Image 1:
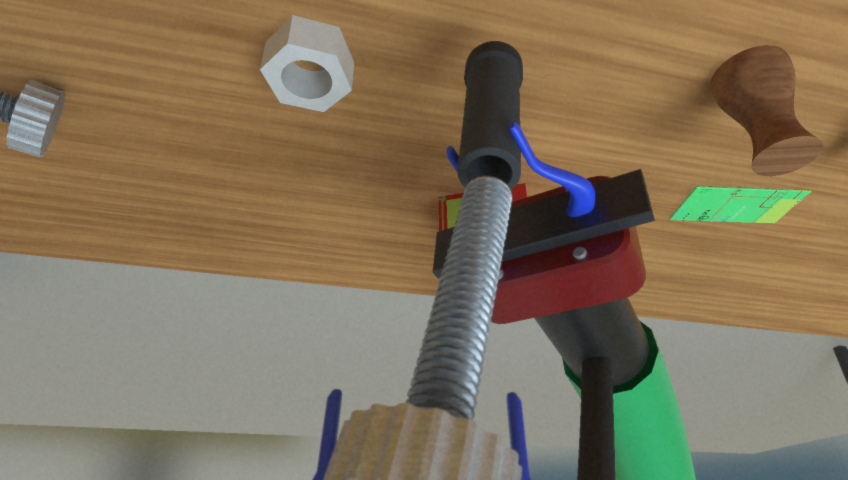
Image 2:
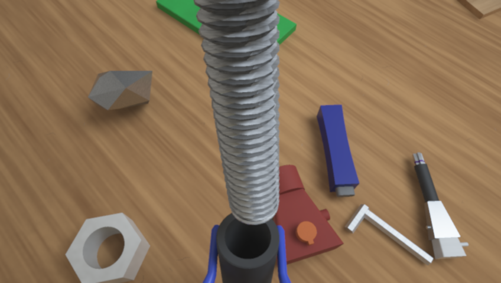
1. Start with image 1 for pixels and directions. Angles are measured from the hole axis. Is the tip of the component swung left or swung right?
It's swung right.

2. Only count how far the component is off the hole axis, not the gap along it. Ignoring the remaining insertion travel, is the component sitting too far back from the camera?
No.

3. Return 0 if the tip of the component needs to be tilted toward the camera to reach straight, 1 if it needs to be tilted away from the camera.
0
